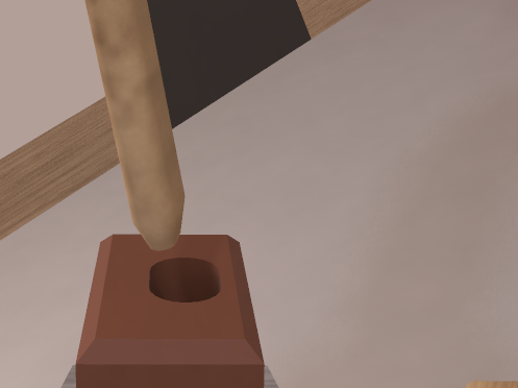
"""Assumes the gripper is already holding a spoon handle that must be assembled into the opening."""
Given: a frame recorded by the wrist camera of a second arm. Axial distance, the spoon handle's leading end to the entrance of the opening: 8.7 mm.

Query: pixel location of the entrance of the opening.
[184, 278]

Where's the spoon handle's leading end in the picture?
[165, 238]

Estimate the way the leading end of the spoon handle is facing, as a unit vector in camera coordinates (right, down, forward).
[0.18, 0.94, 0.29]

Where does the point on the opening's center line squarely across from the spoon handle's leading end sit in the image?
[184, 215]

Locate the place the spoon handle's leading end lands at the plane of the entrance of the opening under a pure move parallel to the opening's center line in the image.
[165, 305]

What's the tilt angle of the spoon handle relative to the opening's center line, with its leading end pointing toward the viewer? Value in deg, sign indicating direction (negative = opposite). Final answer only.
-4

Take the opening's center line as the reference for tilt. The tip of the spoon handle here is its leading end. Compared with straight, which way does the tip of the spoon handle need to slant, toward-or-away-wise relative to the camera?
Toward the camera

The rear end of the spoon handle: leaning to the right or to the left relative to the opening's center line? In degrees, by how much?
10 degrees left

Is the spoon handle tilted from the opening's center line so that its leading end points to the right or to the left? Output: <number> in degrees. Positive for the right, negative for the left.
10

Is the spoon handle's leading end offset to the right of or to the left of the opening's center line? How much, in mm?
2.4 mm left

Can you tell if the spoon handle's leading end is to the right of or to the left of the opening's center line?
Left

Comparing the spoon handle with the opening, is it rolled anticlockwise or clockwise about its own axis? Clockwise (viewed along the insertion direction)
Clockwise

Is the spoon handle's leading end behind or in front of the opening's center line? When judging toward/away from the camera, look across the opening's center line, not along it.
In front

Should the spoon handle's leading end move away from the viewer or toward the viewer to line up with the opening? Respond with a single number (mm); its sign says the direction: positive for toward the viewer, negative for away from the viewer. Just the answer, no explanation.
-7.9
